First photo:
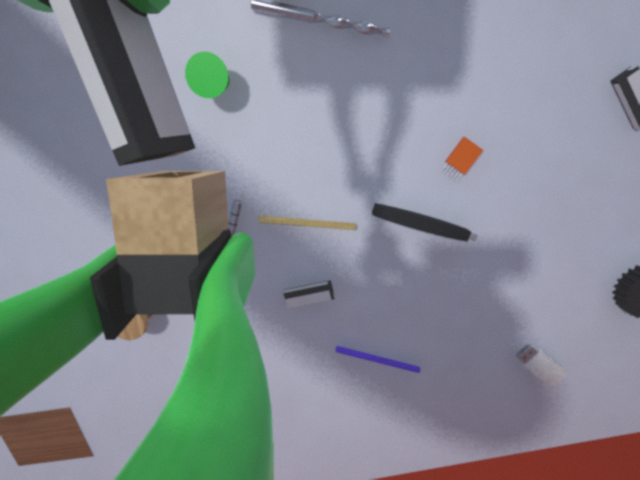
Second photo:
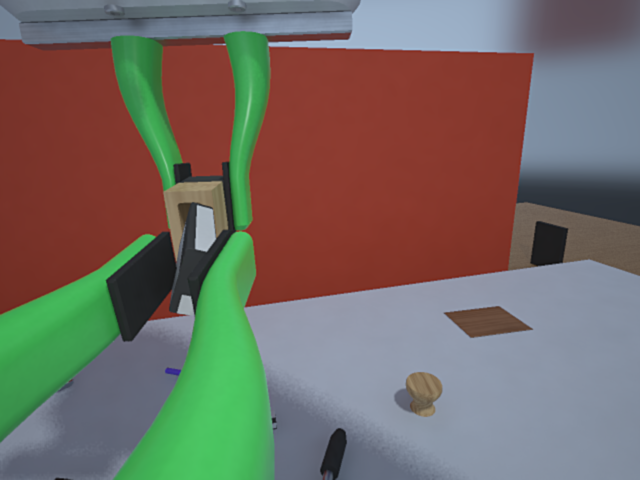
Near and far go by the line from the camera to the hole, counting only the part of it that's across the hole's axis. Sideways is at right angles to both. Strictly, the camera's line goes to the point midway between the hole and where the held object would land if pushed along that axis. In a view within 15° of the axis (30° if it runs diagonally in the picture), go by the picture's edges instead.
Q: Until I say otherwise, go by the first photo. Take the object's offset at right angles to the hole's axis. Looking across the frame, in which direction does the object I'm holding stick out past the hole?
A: To the left.
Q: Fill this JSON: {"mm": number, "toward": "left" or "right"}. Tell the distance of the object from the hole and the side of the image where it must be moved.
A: {"mm": 2.2, "toward": "right"}
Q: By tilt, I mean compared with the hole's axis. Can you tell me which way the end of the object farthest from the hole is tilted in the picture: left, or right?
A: Left
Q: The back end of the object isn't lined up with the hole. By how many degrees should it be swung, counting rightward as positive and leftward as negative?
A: +15.1°
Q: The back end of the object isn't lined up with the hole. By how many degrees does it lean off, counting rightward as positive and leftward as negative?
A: -15.1°
